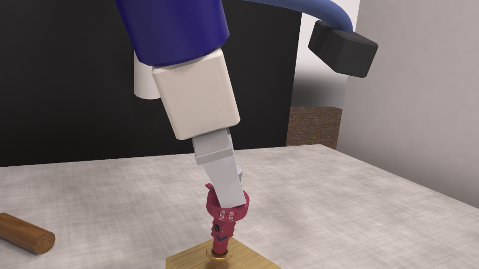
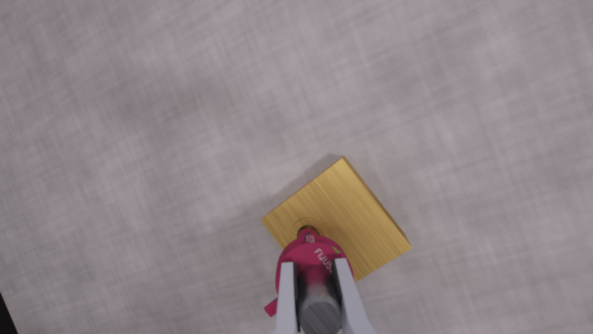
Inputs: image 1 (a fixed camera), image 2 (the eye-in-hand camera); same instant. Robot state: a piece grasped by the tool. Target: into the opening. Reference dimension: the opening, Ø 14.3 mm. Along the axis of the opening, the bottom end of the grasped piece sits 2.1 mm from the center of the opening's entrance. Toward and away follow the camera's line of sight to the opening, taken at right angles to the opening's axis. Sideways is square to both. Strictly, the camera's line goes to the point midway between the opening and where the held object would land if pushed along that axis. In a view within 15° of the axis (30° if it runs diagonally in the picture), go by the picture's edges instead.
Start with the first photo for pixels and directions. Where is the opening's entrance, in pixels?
(219, 250)
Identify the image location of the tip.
(219, 248)
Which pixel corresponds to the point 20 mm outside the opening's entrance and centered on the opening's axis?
(221, 231)
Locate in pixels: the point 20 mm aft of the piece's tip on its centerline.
(222, 232)
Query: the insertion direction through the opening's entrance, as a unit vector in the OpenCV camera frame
[-0.09, 0.97, 0.24]
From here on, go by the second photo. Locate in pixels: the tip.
(307, 237)
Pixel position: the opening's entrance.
(308, 236)
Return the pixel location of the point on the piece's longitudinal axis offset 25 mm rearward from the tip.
(309, 251)
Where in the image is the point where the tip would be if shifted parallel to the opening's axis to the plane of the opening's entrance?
(308, 236)
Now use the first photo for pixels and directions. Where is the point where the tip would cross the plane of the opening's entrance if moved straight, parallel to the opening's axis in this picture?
(219, 250)
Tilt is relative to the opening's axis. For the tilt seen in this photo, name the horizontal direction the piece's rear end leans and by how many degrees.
Right, 4°
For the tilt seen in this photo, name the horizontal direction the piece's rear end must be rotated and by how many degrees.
Left, 4°
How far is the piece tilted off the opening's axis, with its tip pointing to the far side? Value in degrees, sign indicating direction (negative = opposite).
13
